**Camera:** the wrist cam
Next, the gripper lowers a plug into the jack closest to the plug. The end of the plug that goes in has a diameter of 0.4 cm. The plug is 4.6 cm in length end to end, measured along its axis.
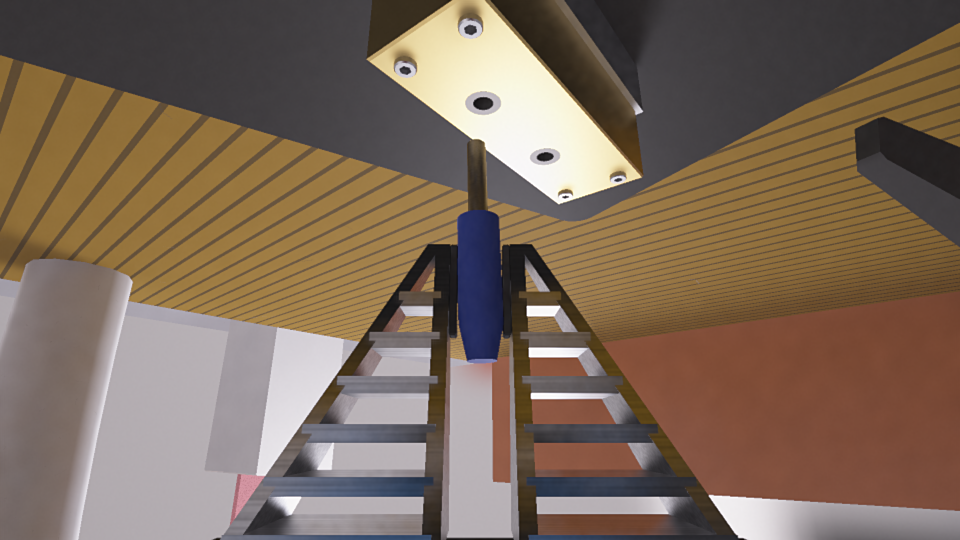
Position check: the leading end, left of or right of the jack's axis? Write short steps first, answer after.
Leading end at [476, 142], jack at [483, 103]
Gap along the axis ≈ 11.4 mm
Pushed straight in, it lands at [476, 98]
Its miss has a component of 6.9 px left
Scale that way ≈ 4.5 px/mm
Offset = 6.9 / 4.5 = 1.5 mm
So: left

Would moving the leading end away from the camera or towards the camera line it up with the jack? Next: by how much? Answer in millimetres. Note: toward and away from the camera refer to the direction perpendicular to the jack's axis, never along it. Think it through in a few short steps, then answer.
Leading end at [476, 142], jack at [483, 103]
Gap along the axis ≈ 11.4 mm
Pushed straight in, it lands at [476, 98]
Its miss has a component of 5.4 px towards the camera
Scale that way ≈ 2.98 px/mm
Offset = 5.4 / 2.98 = 1.8 mm
So: away, 1.8 mm

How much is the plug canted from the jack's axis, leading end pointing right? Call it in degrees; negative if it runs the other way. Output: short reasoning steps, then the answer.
Leading end at [476, 142]
30 mm back along its center line: [479, 275]
If it were straight, that would be at [475, 275]
The difference has a component of 3.9 px right
At about 5.2 px/mm, that's 3.9 / 5.2 = 0.8 mm
Its rear end leans asin(0.8 / 30) = 2° that way, so its leading end points left
So: -2
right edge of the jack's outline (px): [493, 103]
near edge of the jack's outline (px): [483, 96]
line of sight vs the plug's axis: 56°
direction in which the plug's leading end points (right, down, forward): [-0.03, -0.94, 0.33]
